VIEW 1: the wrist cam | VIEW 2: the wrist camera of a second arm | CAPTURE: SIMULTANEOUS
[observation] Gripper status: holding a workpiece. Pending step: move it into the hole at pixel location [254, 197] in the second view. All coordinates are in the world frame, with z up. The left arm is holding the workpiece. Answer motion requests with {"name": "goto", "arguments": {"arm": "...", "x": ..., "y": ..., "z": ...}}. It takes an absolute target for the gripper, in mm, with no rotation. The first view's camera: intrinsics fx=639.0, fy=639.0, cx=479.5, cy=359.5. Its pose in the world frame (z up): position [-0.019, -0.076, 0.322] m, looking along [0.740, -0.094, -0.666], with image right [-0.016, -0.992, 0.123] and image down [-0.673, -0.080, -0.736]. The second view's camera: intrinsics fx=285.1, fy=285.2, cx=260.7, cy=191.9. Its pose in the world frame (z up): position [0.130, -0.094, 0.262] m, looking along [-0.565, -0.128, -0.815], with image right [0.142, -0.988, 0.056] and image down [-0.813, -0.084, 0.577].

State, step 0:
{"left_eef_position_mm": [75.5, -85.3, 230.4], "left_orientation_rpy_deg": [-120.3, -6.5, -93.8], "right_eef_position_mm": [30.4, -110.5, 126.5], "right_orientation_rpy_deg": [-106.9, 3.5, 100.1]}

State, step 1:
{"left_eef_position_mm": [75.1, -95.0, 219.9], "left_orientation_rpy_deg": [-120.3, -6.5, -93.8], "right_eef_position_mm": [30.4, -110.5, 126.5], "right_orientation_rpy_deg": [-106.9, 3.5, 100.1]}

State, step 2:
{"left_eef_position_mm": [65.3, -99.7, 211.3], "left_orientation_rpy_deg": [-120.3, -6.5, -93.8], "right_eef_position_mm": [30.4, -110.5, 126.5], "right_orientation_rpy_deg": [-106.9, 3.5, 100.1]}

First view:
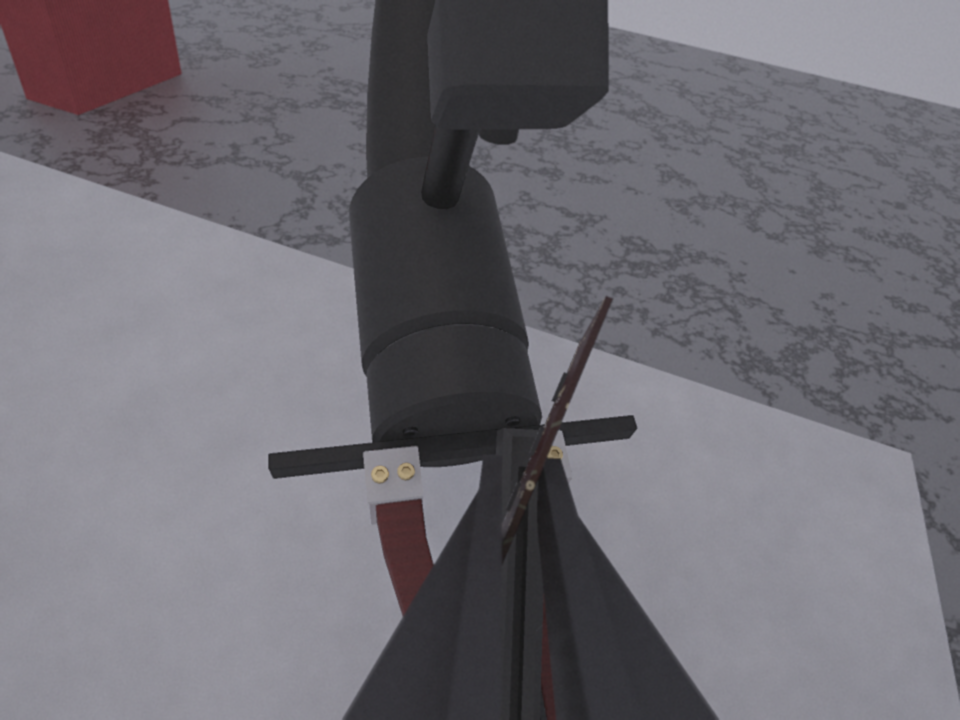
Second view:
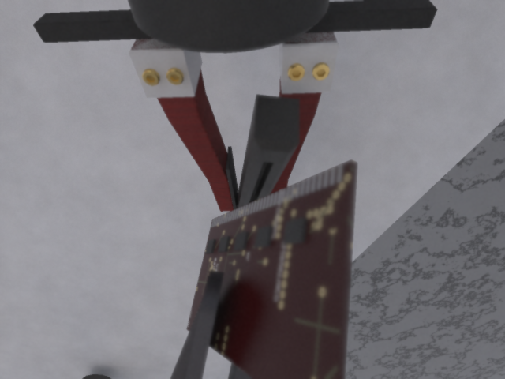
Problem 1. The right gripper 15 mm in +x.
{"name": "goto", "arguments": {"arm": "right", "x": 45.4, "y": -110.5, "z": 126.5}}

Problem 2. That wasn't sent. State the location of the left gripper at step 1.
[75.1, -95.0, 219.9]
